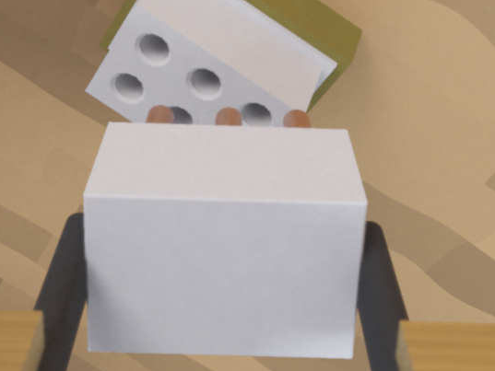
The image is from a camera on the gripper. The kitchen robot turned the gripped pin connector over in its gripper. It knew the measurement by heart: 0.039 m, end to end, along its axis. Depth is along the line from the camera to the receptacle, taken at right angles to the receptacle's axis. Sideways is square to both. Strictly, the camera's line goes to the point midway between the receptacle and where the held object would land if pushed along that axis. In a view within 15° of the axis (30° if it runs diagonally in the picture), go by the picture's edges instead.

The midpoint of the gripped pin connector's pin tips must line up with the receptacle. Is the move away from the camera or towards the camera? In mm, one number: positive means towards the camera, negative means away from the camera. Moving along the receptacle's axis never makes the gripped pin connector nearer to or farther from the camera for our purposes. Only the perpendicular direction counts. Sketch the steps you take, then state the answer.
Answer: Leading end at (227, 149), receptacle at (190, 103)
Gap along the axis ≈ 14.7 mm
Pushed straight in, it lands at (250, 103)
Its miss has a component of 28.0 px towards the camera
Scale that way ≈ 3.92 px/mm
Offset = 28.0 / 3.92 = 7.1 mm
Answer: -7.1
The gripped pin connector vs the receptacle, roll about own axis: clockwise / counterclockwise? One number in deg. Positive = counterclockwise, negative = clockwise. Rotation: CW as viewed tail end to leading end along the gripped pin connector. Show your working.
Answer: Across its leading end, its midline runs from (151, 147) to (303, 152)
Matched to the receptacle, that would run from (161, 112) to (291, 185)
So it's rolled about 30° counterclockwise
Answer: +30
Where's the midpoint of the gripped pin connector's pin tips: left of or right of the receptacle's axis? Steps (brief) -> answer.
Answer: Leading end at (227, 149), receptacle at (190, 103)
Gap along the axis ≈ 14.7 mm
Pushed straight in, it lands at (250, 103)
Its miss has a component of 52.5 px right
Scale that way ≈ 5.1 px/mm
Offset = 52.5 / 5.1 = 10.3 mm
Answer: right
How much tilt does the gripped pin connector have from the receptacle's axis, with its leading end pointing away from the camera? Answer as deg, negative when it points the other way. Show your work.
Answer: Leading end at (227, 149)
30 mm back along its center line: (224, 242)
If it were straight, that would be at (168, 272)
The difference has a component of 42.4 px towards the camera
At about 4.51 px/mm, that's 42.4 / 4.51 = 9.4 mm
Its tail end leans asin(9.4 / 30) = 18° that way, so its leading end points away from the camera
Answer: +18
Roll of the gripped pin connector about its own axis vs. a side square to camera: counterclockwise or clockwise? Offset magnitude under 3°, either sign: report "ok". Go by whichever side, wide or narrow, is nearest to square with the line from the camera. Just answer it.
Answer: ok
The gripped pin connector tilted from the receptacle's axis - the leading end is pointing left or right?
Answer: left
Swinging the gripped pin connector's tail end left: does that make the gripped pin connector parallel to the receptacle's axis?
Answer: yes
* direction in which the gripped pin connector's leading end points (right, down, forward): [-0.01, -0.33, 0.94]
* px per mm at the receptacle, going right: 5.0
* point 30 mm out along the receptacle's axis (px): (131, 203)
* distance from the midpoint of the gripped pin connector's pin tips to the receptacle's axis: 12.5 mm
